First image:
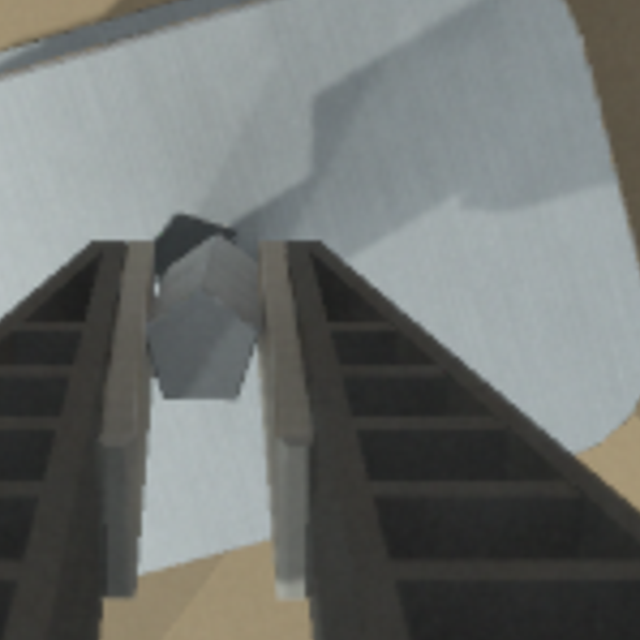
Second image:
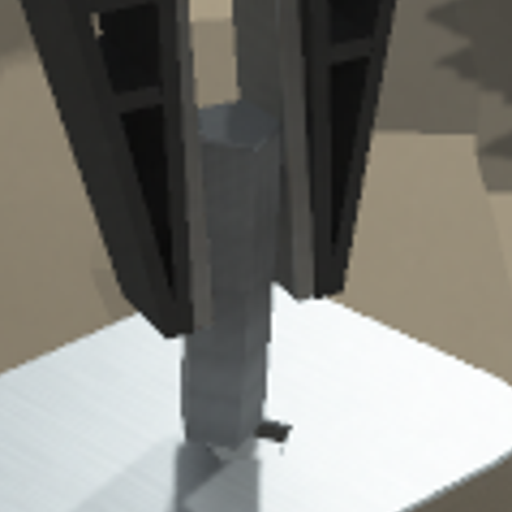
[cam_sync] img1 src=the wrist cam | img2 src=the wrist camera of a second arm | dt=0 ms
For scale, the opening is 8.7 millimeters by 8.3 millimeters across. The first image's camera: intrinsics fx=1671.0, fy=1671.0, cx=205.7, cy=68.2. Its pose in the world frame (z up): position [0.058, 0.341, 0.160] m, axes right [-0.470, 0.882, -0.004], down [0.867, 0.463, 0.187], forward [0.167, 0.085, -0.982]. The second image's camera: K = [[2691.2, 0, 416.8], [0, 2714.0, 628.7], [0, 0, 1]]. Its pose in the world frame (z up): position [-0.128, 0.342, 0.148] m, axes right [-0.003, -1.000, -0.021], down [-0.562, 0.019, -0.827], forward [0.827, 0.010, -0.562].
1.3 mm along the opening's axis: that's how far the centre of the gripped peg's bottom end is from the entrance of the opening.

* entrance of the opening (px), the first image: x=193, y=259
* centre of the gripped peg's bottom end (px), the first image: x=217, y=281
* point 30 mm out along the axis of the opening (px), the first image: x=189, y=385
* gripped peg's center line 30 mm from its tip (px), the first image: x=202, y=340
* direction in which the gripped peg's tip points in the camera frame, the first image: [0.04, -0.01, 1.00]
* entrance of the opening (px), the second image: x=246, y=437
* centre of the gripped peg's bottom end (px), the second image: x=219, y=424
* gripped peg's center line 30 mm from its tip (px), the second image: x=234, y=157
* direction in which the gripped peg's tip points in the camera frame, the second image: [-0.10, 0.74, 0.67]
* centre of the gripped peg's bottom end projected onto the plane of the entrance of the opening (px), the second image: x=219, y=435
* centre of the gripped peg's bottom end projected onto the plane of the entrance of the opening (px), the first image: x=217, y=277

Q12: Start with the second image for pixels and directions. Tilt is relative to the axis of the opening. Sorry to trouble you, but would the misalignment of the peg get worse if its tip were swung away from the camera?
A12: Yes

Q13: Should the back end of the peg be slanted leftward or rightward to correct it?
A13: It should be slanted leftward.

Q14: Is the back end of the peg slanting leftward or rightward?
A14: It slants rightward.

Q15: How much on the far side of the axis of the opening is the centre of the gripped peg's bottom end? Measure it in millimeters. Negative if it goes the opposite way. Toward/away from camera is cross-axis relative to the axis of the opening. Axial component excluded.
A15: 0.7

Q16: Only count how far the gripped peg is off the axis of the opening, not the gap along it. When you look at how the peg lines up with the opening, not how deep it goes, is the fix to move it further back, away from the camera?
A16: No

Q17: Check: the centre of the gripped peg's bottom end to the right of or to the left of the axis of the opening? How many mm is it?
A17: left, 2.6 mm

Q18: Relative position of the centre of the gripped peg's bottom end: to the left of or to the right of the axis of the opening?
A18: left

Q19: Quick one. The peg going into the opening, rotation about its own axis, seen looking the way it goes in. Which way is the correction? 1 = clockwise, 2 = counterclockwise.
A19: 2

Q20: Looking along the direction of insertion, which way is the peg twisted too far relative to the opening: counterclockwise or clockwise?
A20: clockwise

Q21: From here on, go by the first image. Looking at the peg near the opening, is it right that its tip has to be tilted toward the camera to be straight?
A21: Yes

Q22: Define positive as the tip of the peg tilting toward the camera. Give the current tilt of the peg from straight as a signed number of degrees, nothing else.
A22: -10.2
